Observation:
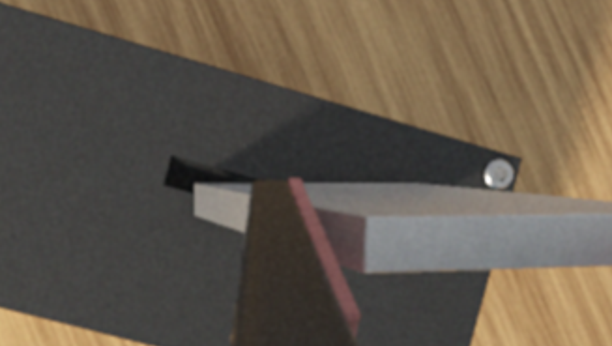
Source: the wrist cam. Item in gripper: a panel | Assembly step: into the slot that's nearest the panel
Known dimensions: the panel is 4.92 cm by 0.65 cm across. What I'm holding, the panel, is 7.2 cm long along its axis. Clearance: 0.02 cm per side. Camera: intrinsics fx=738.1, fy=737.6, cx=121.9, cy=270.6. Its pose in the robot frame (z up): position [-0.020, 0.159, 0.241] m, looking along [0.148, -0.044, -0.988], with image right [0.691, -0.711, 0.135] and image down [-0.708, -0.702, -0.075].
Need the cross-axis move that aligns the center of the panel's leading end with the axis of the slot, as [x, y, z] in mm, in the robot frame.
[-4.1, 3.7, -0.2]

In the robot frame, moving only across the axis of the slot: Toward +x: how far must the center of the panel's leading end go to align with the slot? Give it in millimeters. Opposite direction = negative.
-4

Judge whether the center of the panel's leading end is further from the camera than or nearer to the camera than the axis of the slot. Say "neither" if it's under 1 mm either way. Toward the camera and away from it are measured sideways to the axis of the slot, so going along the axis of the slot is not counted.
further

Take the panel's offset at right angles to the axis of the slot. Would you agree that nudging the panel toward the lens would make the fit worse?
No

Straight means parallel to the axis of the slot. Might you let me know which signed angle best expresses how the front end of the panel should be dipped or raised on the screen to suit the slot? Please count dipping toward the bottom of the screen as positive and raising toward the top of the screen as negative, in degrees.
+8°

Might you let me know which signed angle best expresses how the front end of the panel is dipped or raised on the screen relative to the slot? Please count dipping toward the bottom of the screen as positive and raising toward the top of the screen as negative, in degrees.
-8°

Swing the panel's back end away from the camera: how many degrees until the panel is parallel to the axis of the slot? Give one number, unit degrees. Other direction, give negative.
-3

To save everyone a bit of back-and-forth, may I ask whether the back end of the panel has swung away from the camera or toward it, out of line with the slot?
Away

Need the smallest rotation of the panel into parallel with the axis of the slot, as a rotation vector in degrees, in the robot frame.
[-8, 2, -1]

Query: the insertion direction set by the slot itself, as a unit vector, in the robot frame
[0.11, 0.06, -0.99]

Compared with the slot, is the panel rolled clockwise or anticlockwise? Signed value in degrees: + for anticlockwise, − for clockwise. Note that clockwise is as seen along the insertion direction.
16

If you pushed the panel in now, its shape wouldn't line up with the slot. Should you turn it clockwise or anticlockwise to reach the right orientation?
Turn it clockwise.
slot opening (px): [275, 200]
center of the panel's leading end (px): [305, 198]
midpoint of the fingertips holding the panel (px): [473, 233]
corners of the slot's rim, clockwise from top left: [171, 154], [384, 214], [376, 244], [162, 185]
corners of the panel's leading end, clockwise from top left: [194, 184], [411, 183], [409, 212], [194, 215]
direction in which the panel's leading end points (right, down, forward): [-0.18, -0.17, 0.97]
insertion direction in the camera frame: [-0.10, -0.05, 0.99]
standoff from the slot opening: 3 mm
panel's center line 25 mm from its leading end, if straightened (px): [353, 191]
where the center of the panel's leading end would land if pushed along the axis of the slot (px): [300, 199]
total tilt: 8°
